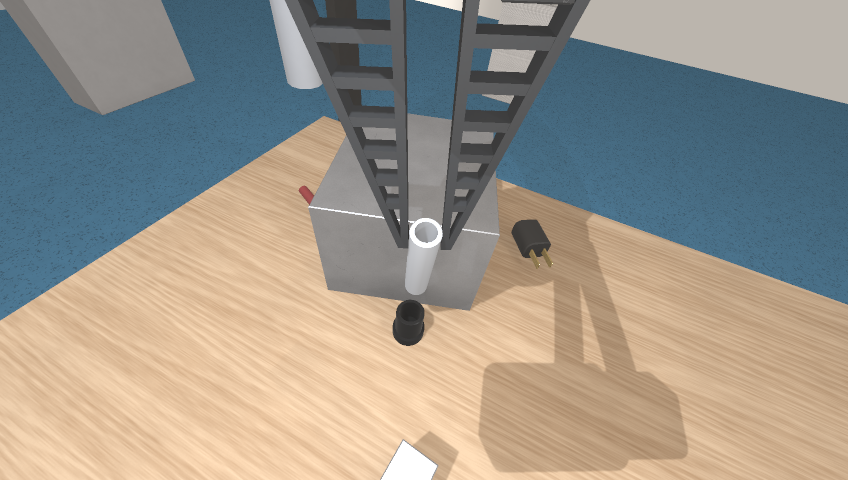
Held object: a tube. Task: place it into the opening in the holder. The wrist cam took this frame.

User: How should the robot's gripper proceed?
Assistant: Tilt the tube's back end 16 deg farther from the camera, pivoting on its leading end. Move the tube 1.3 mm left and 3.3 mm closer to the camera. Then slide it straight in.
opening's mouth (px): (410,311)
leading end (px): (416,284)
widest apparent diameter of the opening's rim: 22 px
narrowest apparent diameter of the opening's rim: 19 px
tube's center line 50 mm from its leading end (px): (422,253)
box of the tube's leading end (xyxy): [404, 273, 427, 295]
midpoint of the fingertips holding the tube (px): (424,245)
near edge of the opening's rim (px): (409,321)
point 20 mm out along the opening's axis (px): (412,296)
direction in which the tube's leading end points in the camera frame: [-0.08, 0.43, 0.90]
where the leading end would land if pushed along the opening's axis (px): (412,307)
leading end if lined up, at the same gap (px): (413,288)
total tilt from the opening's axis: 16 deg
